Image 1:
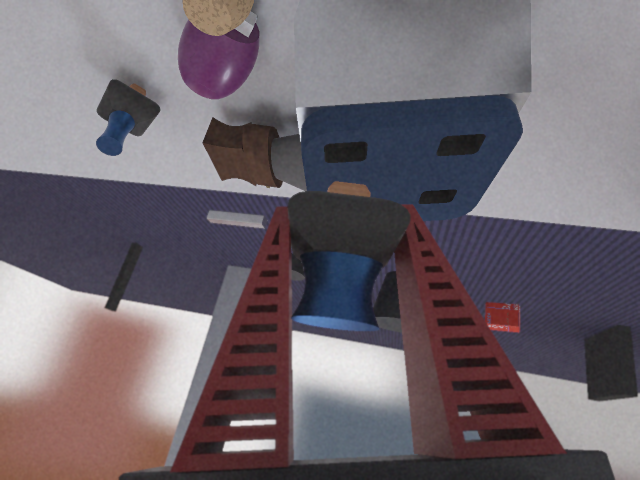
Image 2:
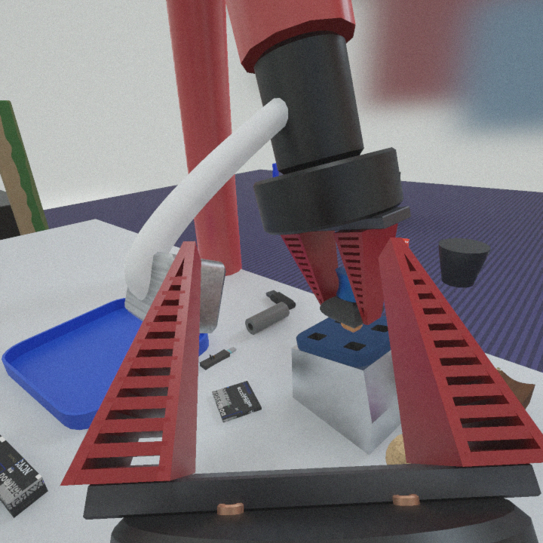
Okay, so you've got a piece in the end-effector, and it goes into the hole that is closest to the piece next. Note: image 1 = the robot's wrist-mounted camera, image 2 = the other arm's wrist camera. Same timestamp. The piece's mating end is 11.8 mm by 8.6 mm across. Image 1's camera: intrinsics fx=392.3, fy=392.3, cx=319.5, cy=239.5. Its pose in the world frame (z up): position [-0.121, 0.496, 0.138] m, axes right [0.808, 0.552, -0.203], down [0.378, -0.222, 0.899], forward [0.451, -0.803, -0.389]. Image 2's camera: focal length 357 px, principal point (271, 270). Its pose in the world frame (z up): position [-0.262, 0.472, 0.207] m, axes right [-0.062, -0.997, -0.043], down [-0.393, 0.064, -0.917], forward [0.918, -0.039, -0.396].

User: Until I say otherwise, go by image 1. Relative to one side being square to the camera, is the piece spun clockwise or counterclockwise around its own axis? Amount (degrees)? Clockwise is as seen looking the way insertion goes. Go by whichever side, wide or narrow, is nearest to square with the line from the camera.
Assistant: clockwise, 2.6°
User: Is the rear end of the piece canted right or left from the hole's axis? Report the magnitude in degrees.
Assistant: left, 9.2°
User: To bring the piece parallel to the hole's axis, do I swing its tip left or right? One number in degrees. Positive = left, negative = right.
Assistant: 9.2
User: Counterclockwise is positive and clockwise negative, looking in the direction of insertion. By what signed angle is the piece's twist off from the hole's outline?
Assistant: -4.5°
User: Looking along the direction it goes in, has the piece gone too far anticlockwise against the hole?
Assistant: No
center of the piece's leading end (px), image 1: (348, 189)
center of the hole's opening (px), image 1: (345, 152)
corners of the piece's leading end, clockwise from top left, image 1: (333, 181), (367, 185), (363, 197), (331, 193)
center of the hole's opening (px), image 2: (354, 346)
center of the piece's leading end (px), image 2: (351, 328)
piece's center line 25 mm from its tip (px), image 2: (350, 292)
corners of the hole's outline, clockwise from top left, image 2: (342, 347), (351, 341), (367, 345), (358, 351)
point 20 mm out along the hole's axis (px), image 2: (349, 317)
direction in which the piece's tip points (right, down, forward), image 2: [0.10, 0.94, 0.33]
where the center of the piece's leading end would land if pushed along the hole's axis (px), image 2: (354, 346)
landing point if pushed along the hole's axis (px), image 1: (345, 152)
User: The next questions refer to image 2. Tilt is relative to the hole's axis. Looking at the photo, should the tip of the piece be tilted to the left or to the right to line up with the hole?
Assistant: To the right.
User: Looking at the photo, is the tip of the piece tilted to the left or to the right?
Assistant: To the left.
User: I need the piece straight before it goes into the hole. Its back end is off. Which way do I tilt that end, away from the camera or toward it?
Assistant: Away from the camera.
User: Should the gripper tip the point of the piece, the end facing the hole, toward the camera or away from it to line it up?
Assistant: Toward the camera
